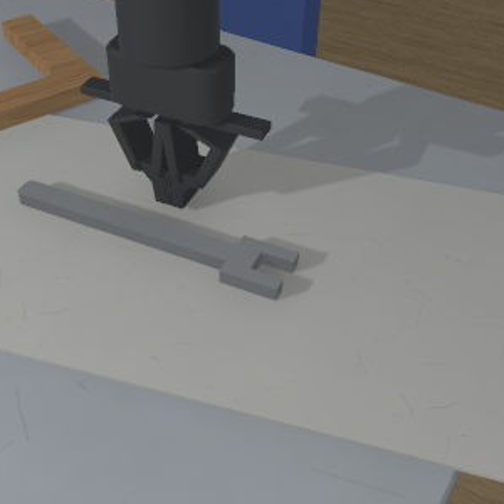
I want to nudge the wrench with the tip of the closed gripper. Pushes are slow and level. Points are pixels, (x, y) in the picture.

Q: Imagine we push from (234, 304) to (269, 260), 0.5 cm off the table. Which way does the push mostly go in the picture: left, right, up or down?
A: up

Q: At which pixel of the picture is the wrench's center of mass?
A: (159, 234)

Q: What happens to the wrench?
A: It slides, and turns counterclockwise by about 20° (seen from above).
